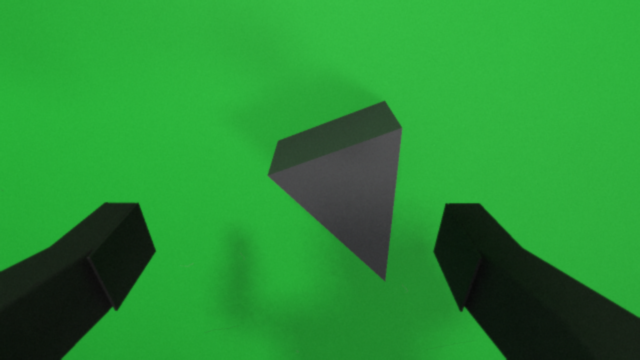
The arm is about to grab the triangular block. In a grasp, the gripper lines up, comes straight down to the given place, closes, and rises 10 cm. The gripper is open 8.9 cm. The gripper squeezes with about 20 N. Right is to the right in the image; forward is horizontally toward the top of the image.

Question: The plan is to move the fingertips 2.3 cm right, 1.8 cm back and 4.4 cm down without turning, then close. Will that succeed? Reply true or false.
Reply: true

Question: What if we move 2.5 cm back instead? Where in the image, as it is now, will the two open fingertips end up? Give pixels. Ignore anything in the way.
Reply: [168, 284] and [425, 284]

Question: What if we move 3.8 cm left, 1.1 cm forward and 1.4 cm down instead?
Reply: [44, 172] and [315, 173]
